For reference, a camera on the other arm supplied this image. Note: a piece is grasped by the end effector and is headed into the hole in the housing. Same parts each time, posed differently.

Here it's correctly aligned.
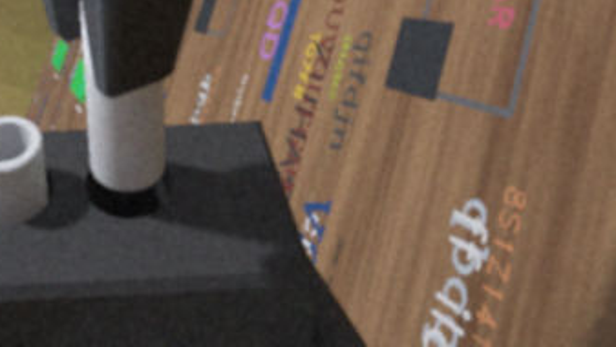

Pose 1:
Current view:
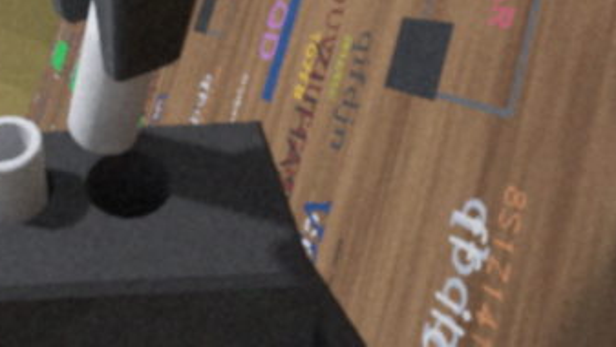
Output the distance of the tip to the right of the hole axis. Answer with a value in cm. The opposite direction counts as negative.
-0.3
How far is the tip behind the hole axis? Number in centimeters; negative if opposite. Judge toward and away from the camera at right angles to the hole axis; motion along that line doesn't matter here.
+0.7
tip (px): [103, 124]
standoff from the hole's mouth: 0.5 cm

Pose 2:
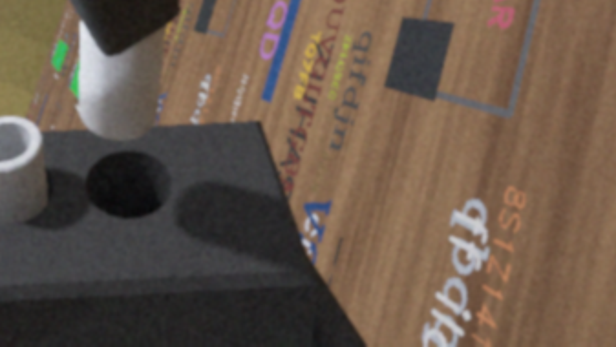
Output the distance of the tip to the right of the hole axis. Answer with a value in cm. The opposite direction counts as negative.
-0.1
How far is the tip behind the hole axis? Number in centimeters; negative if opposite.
-0.2
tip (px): [118, 108]
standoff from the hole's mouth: 1.5 cm

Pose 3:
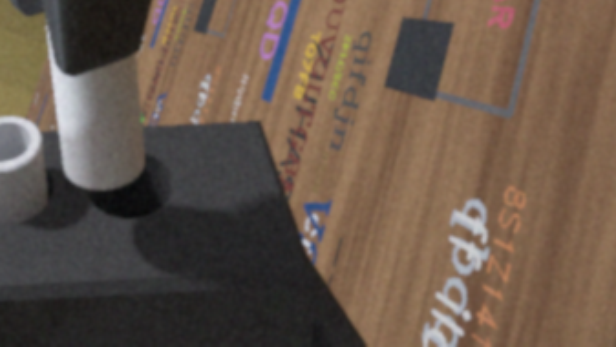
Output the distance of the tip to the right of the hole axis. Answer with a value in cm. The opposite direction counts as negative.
-0.3
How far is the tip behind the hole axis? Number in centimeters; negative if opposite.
-0.7
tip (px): [104, 161]
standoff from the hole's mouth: 1.1 cm

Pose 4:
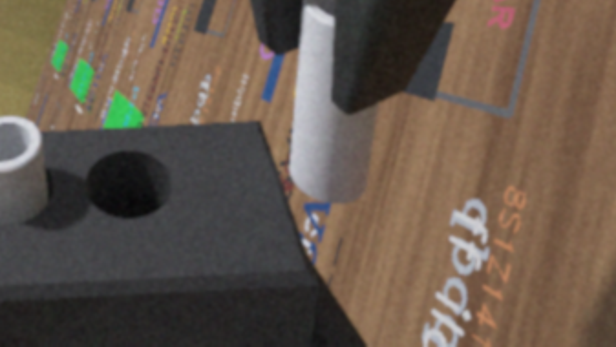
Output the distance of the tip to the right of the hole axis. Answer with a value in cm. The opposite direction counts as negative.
+2.9
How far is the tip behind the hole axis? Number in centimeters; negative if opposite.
+0.6
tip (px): [328, 174]
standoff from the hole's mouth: 0.0 cm

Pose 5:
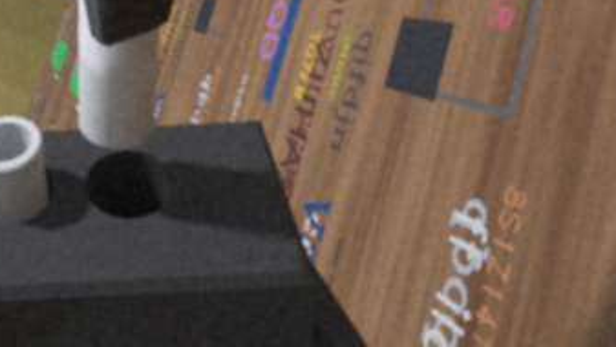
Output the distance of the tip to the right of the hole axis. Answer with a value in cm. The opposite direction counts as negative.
-0.1
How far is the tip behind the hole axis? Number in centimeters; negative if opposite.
+0.1
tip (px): [116, 121]
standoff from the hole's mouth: 1.1 cm

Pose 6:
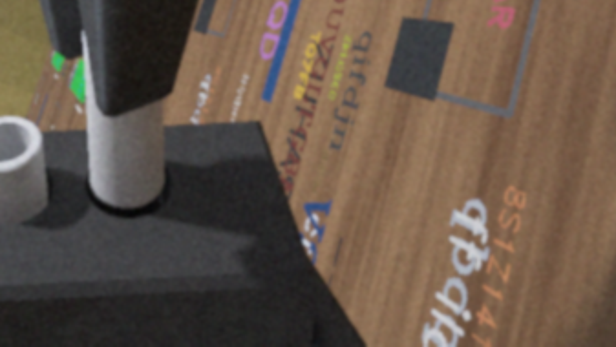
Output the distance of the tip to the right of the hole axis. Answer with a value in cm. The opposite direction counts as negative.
0.0
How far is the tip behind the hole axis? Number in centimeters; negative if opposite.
0.0
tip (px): [126, 177]
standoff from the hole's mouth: 0.1 cm

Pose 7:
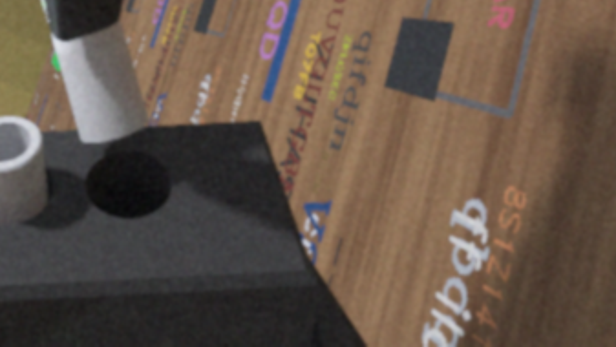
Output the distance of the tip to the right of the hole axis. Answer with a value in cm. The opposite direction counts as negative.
-0.2
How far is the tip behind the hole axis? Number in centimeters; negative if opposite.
+0.5
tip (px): [115, 128]
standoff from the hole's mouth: 0.5 cm
